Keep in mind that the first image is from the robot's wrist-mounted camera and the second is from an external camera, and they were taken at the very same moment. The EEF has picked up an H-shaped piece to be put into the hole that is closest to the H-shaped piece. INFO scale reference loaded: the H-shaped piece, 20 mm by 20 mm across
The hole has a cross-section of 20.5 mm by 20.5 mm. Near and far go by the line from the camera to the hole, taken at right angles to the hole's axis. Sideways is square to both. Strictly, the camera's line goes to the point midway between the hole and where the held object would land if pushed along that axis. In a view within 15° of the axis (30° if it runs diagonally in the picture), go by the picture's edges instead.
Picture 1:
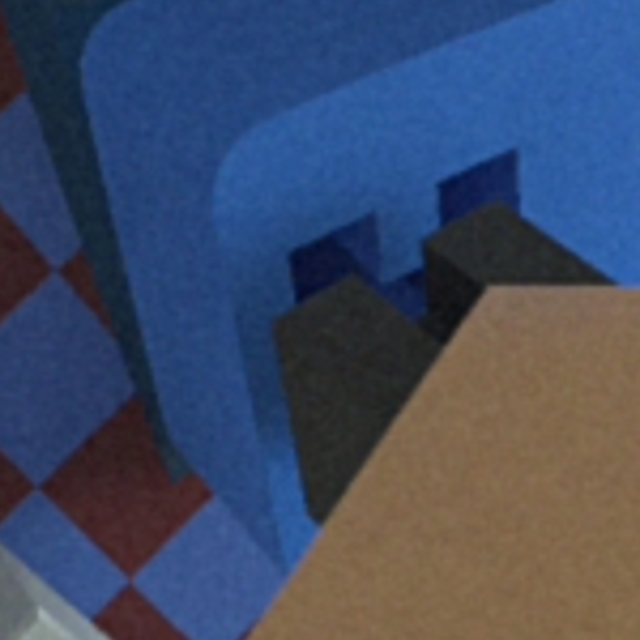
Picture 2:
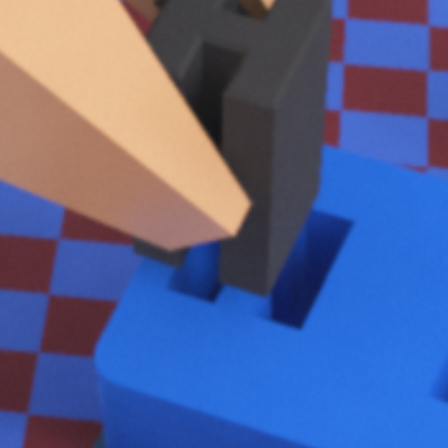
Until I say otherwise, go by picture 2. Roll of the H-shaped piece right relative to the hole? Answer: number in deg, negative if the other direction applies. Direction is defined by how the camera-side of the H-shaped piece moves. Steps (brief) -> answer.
Across its tip, its midline runs from (165, 204) to (288, 246)
Matched to the hole, that would run from (165, 204) to (288, 246)
So it's rolled about 0°
=> 0
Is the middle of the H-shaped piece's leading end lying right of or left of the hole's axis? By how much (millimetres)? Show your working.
Tip at (227, 225), hole at (260, 254)
Gap along the axis ≈ 4.3 mm
Pushed straight in, it lands at (228, 243)
Its miss has a component of 31.4 px left
Scale that way ≈ 7.11 px/mm
Offset = 31.4 / 7.11 = 4.4 mm
=> Left, 4.4 mm
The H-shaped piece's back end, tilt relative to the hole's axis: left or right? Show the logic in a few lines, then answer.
Tip at (227, 225)
30 mm back along its center line: (230, 90)
If it were straight, that would be at (218, 86)
The difference has a component of 12.1 px right
At about 7.61 px/mm, that's 12.1 / 7.61 = 1.6 mm
Its back end leans asin(1.6 / 30) = 3° that way, so its tip points left
=> Right
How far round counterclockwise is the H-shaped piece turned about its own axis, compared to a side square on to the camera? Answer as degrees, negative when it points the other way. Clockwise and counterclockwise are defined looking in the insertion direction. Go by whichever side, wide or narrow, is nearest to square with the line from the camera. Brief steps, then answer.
Across its tip, its midline runs from (165, 204) to (288, 246)
Square to the camera, that would run from (160, 223) to (293, 226)
So it's rolled about 21° clockwise
=> -21
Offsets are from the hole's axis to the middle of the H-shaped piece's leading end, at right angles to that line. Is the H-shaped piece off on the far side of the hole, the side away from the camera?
Yes
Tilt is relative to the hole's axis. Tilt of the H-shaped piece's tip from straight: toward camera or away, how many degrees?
Away, 2°
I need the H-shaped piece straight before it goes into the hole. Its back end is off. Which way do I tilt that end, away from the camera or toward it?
Away from the camera.
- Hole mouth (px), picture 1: (416, 301)
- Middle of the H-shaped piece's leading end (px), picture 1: (392, 354)
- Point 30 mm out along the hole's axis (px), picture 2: (253, 118)
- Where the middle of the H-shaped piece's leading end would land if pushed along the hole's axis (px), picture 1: (362, 325)
